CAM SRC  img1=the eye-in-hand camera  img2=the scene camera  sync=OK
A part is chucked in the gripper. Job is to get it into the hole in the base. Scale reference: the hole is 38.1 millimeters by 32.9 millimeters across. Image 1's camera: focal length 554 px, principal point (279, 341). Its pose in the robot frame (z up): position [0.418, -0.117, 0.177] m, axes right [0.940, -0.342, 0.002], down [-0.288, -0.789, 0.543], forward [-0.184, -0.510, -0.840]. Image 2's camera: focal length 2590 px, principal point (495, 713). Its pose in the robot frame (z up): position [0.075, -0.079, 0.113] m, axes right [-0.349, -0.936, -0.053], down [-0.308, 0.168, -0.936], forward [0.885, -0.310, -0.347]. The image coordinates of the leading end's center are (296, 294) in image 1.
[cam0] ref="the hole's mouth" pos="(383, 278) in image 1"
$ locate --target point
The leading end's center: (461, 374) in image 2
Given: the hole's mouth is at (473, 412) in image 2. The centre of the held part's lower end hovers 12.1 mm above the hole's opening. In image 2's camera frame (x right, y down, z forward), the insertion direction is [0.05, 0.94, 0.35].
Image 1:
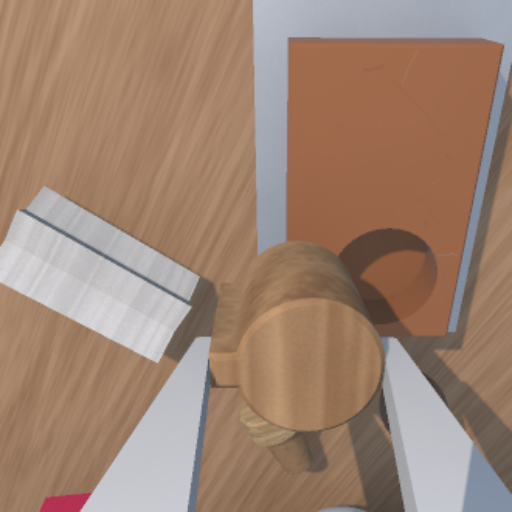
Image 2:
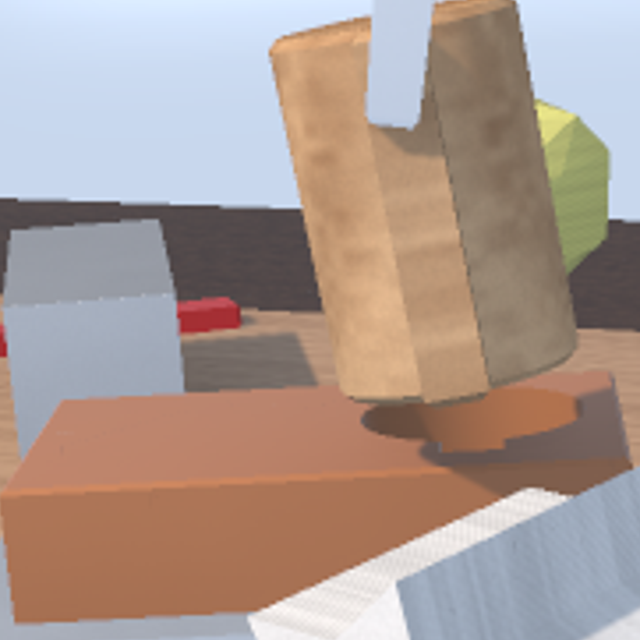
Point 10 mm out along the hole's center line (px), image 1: (389, 294)
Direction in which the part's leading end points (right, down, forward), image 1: [-0.04, -0.42, 0.91]
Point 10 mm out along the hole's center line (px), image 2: (469, 345)
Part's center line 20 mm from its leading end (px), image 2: (431, 225)
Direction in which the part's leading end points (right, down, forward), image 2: [0.19, 0.93, 0.31]
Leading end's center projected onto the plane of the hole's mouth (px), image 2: (466, 461)
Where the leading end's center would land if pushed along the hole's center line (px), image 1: (295, 276)

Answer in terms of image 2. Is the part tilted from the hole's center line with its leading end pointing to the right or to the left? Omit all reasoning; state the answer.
Right

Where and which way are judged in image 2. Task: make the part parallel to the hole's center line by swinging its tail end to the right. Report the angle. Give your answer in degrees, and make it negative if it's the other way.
8

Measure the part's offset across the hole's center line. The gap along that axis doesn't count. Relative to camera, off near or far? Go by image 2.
Near
